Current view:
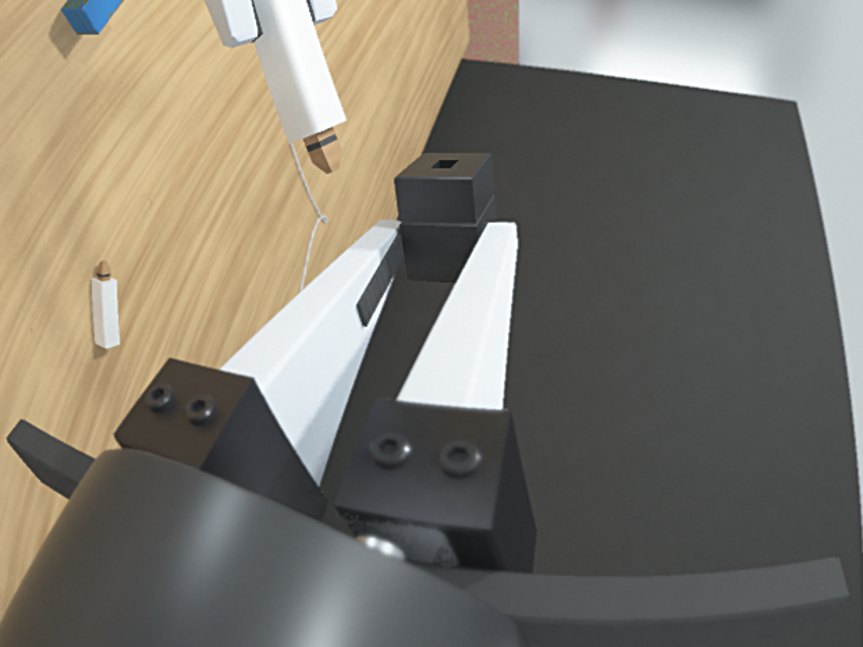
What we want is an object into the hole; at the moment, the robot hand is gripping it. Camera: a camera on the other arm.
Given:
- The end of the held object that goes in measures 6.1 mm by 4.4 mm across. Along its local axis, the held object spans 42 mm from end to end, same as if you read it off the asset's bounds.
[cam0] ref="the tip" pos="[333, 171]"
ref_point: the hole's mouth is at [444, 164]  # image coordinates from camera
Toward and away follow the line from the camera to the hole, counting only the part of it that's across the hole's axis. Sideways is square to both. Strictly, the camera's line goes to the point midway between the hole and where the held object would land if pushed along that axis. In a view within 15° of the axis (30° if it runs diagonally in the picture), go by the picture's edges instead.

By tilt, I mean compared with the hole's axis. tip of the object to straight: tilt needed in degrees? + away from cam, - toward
+8.3°
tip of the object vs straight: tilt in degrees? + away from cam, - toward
-8.3°
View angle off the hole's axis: 74.2 degrees
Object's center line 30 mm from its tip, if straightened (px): [319, 33]
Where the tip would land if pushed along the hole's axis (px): [334, 178]
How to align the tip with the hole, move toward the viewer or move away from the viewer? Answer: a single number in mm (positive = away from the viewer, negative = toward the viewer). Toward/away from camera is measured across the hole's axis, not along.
0.8
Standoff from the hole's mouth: 1.5 mm
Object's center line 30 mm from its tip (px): [286, 43]
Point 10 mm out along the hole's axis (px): [441, 120]
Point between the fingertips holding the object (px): [283, 31]
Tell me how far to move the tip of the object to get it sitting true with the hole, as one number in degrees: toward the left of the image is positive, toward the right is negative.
15.6°
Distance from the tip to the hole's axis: 25.6 mm
